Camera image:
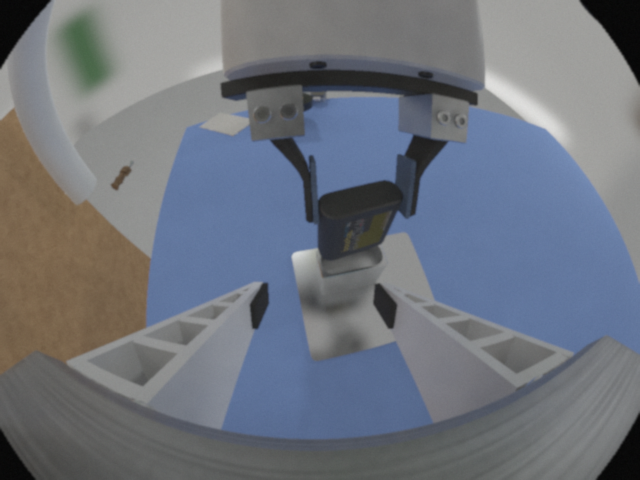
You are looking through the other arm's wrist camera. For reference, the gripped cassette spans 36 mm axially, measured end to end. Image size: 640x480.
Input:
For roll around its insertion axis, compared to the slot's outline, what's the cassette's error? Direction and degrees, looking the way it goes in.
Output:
Counterclockwise 8°
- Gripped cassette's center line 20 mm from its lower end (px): [357, 219]
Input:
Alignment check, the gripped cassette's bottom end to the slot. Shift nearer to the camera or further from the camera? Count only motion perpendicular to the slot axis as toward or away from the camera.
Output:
Further
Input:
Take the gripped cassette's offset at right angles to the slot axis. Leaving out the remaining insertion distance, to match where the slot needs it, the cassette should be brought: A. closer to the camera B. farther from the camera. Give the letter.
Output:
B
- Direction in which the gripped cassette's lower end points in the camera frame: [0.00, 0.49, 0.87]
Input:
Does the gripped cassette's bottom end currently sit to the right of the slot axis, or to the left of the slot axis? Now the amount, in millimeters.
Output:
2.6 mm left
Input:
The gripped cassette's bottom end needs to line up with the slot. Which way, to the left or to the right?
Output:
Right
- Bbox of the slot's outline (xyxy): [321, 242, 382, 273]
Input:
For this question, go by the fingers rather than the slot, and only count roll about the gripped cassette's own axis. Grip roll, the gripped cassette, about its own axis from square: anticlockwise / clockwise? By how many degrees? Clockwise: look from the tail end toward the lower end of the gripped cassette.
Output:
15° anticlockwise
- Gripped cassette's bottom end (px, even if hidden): [351, 242]
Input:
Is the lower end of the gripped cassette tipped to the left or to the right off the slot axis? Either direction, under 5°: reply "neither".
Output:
neither
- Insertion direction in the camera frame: [0.01, 0.48, 0.88]
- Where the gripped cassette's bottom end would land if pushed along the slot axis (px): [347, 259]
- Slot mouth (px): [352, 257]
